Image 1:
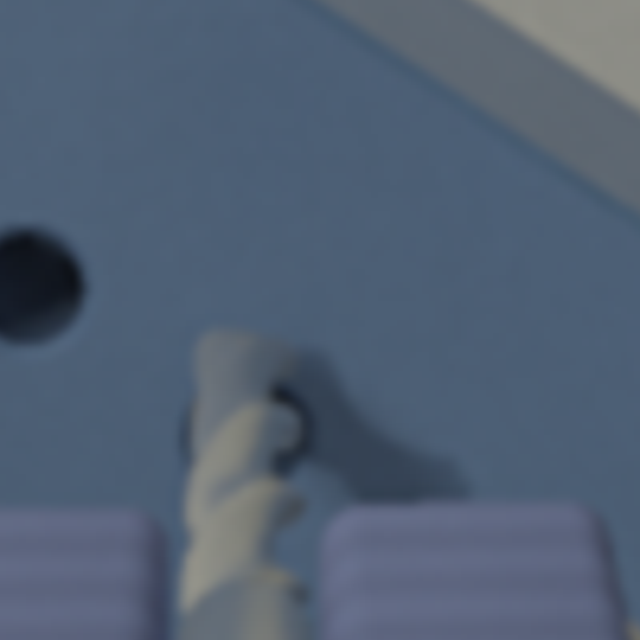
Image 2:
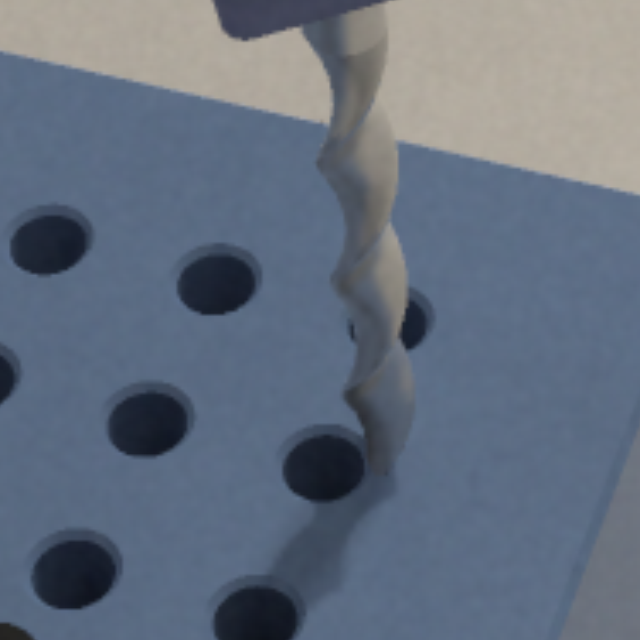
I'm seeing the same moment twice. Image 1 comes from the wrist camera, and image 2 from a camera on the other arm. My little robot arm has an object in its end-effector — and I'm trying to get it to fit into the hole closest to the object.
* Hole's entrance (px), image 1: (249,440)
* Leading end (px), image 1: (247,355)
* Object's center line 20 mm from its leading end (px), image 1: (246,498)
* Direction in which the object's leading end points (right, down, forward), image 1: [-0.07, 0.01, 1.00]
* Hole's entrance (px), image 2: (323,463)
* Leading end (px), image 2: (382,444)
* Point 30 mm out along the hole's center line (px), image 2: (270,85)
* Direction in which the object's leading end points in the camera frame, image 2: [-0.01, 0.56, 0.83]
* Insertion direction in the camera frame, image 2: [0.01, 0.62, 0.78]
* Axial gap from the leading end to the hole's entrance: 0.3 mm
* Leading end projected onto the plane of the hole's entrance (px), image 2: (382,448)
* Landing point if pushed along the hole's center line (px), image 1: (247,353)
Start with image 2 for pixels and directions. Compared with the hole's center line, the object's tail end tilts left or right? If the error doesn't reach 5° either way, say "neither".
neither
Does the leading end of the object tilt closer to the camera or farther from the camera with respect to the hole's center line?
Farther
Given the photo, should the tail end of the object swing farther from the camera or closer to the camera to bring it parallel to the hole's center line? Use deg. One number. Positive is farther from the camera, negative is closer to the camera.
4
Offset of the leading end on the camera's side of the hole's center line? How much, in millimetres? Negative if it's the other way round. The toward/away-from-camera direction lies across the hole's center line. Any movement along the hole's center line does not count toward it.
-0.5
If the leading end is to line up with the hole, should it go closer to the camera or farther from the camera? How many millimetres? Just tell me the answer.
0.5 mm closer
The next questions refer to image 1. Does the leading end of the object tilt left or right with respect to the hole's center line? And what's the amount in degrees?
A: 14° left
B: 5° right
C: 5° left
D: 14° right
C
